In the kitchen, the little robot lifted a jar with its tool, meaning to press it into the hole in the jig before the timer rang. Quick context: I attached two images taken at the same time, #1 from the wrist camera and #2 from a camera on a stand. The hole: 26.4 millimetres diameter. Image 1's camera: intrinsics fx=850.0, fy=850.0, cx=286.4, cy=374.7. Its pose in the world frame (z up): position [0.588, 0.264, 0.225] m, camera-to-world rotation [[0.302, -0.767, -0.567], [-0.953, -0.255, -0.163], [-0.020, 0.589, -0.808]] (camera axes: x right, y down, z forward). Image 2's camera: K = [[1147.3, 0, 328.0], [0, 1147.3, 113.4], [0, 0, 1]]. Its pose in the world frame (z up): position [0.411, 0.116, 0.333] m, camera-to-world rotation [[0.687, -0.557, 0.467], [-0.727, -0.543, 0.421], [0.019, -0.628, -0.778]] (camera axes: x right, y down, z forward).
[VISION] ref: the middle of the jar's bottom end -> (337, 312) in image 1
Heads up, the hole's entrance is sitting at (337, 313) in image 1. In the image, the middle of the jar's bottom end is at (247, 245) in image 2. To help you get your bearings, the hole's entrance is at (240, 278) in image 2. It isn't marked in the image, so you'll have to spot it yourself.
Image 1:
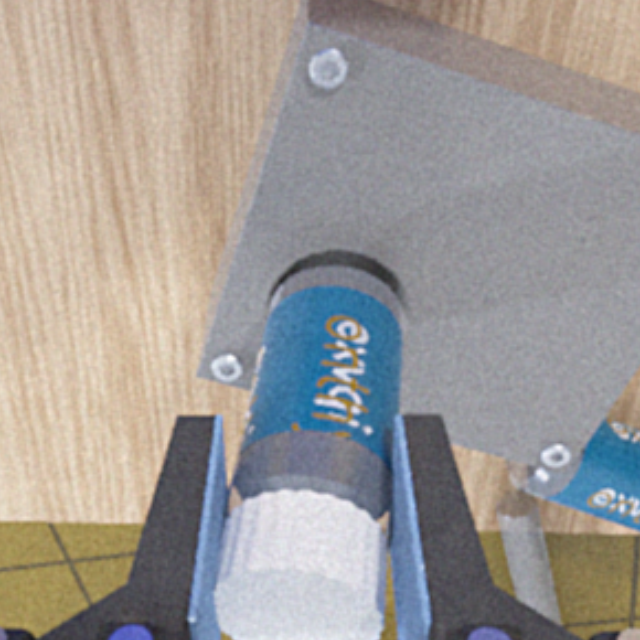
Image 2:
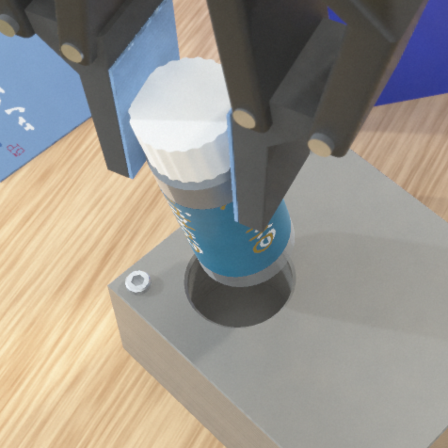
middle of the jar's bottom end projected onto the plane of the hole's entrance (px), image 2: (248, 262)
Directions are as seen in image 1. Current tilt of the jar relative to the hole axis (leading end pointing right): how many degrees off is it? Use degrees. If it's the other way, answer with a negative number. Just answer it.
+7
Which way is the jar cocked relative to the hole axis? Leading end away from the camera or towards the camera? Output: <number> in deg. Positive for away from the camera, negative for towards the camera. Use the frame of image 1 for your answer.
-8
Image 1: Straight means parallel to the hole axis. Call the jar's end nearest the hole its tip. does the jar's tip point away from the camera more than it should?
no
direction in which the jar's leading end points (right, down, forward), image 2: [0.15, 0.55, 0.82]
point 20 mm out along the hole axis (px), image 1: (340, 373)
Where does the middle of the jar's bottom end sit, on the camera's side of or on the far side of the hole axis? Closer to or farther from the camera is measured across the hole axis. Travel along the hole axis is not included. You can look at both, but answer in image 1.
camera's side
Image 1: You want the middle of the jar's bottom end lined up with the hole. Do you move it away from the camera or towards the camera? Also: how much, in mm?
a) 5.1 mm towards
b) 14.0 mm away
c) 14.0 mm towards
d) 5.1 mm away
d
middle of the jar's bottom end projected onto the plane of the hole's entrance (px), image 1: (336, 290)
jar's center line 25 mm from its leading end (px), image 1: (323, 411)
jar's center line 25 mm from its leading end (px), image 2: (225, 194)
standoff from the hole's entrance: 8.1 mm
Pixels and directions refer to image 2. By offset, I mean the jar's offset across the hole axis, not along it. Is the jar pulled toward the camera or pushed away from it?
pushed
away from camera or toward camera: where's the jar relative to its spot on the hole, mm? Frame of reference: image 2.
away from camera, 4.5 mm
